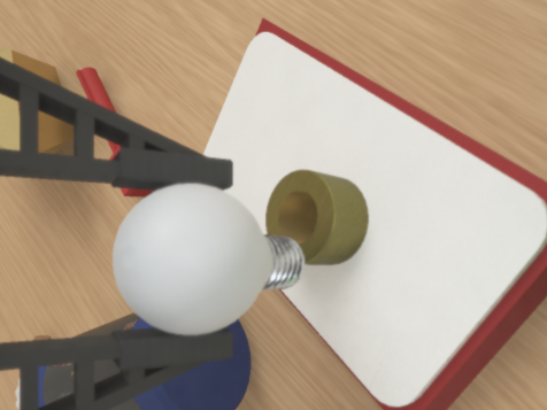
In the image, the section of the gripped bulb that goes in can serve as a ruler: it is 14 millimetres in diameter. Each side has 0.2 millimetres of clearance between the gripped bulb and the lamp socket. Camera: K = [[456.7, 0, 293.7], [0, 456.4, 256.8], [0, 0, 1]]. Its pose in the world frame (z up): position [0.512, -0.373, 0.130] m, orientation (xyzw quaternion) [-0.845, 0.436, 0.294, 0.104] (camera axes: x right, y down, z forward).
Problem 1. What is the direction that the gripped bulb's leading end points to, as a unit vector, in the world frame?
[-0.11, -0.04, -0.99]
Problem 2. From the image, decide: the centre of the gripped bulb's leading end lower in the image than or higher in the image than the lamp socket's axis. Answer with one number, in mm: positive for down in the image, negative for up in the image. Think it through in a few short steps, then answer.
Leading end at (283, 262), lamp socket at (297, 217)
Gap along the axis ≈ 5.7 mm
Pushed straight in, it lands at (298, 263)
Its miss has a component of 45.7 px down in the image
Scale that way ≈ 3.71 px/mm
Offset = 45.7 / 3.71 = 12.3 mm
=> +12.3
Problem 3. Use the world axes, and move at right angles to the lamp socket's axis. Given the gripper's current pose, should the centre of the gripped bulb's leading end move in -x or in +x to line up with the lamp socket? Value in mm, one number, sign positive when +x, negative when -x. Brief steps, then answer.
Move down in the image ≈ -12.3 mm, along [-0.84, -0.54, 0.08]
Move away from the camera ≈ 1.5 mm, along [-0.55, 0.83, -0.13]
x: -12.3 × -0.84 + 1.5 × -0.55 = 9.5 mm
=> +9.5
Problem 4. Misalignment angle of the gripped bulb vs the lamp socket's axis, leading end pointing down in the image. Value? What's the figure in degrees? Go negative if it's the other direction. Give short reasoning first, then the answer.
Leading end at (283, 262)
30 mm back along its center line: (198, 259)
If it were straight, that would be at (184, 262)
The difference has a component of 4.5 px up in the image
At about 4.79 px/mm, that's 4.5 / 4.79 = 0.9 mm
Its back end leans asin(0.9 / 30) = 2° that way, so its leading end points down in the image
=> +2
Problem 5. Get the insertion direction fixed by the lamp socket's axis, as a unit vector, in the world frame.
[0.00, -0.15, -0.99]
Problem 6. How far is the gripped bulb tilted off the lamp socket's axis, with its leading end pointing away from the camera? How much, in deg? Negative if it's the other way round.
+9
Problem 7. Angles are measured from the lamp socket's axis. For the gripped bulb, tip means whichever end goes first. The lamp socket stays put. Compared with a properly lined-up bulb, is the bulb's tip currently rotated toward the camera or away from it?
The tip is rotated 9° away from the camera.
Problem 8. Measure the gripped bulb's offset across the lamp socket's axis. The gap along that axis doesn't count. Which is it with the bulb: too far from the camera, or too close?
Too close to the camera, 1.5 mm.
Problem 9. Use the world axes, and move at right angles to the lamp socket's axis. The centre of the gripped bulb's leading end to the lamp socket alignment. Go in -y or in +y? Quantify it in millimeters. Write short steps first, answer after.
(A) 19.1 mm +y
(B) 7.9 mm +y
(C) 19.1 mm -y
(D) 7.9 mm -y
Move down in the image ≈ -12.3 mm, along [-0.84, -0.54, 0.08]
Move away from the camera ≈ 1.5 mm, along [-0.55, 0.83, -0.13]
y: -12.3 × -0.54 + 1.5 × 0.83 = 7.9 mm
=> B
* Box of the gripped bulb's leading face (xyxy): [263, 237, 305, 288]
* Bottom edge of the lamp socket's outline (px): (295, 243)
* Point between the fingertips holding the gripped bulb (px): (222, 259)
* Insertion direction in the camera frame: [0.68, 0.01, 0.73]
